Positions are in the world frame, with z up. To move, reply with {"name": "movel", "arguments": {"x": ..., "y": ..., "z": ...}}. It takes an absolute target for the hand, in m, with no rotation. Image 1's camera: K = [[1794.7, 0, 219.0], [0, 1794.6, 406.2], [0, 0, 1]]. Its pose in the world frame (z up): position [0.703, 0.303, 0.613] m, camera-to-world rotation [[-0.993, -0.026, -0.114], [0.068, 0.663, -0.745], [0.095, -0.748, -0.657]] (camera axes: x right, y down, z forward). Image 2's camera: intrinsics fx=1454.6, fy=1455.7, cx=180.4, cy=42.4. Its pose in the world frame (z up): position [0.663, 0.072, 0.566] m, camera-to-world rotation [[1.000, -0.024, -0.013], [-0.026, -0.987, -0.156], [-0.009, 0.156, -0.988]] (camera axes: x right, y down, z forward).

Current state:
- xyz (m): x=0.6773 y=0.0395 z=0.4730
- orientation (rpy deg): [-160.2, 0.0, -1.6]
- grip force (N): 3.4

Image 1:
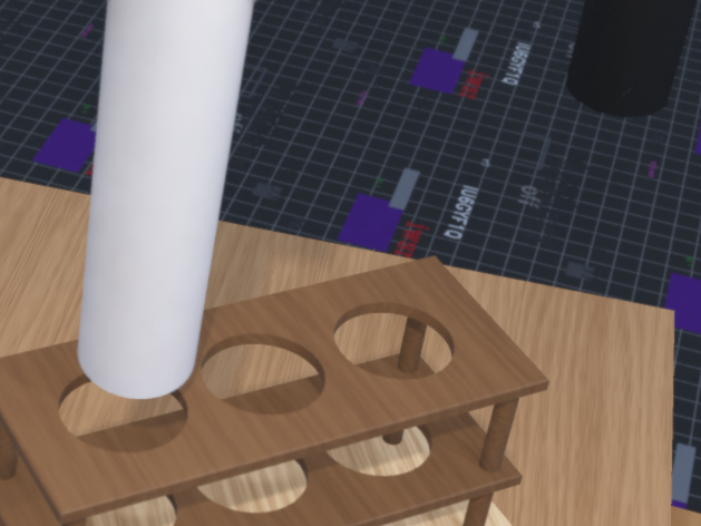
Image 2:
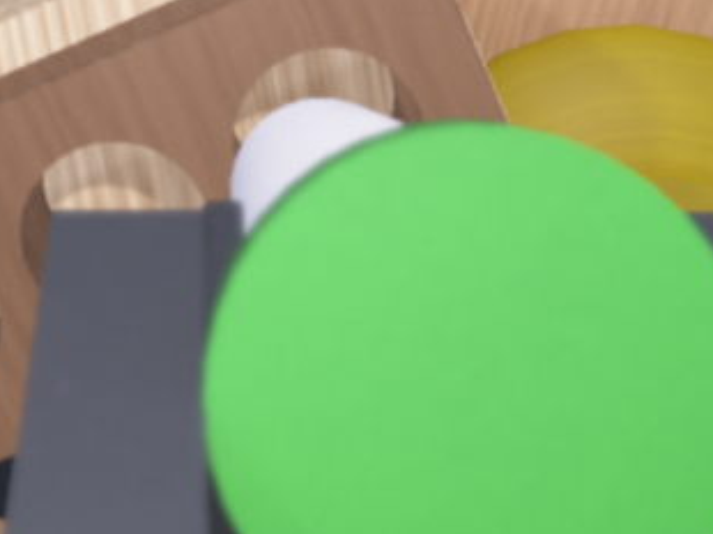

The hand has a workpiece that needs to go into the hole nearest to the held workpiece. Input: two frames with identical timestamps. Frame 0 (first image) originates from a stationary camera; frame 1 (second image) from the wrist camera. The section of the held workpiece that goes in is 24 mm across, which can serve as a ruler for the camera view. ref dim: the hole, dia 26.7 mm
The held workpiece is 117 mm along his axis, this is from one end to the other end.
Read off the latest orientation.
[-160.2, 0.0, -1.6]
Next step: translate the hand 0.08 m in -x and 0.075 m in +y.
{"name": "movel", "arguments": {"x": 0.5973, "y": 0.1145, "z": 0.4730}}
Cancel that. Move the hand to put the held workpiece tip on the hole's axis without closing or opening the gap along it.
{"name": "movel", "arguments": {"x": 0.6793, "y": 0.0431, "z": 0.4730}}
